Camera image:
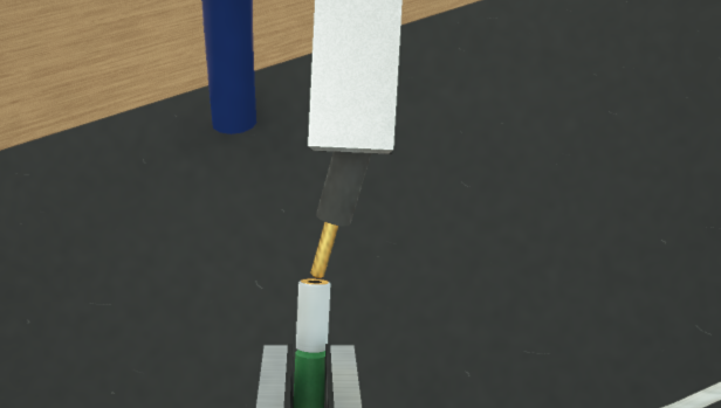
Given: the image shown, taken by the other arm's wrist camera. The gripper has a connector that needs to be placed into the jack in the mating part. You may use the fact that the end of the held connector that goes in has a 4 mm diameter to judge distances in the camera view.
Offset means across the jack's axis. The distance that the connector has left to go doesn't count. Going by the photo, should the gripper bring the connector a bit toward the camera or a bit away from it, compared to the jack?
A bit toward the camera, 4.0 mm.
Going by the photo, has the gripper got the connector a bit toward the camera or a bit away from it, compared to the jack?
A bit away from the camera, 4.0 mm.
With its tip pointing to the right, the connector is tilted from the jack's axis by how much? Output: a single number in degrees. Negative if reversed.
-12
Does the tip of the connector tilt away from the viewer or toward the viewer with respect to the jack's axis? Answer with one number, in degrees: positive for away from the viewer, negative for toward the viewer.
12
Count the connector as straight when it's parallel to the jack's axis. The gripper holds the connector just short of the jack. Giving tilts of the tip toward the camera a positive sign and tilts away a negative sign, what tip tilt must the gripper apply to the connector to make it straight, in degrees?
+12°
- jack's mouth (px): [314, 281]
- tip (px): [316, 276]
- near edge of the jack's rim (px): [314, 283]
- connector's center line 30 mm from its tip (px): [344, 179]
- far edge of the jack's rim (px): [314, 280]
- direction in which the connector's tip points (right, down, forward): [-0.25, 0.92, 0.29]
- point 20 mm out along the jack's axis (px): [318, 211]
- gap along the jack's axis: 0.9 mm
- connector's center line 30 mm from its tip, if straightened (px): [321, 172]
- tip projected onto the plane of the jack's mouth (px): [316, 279]
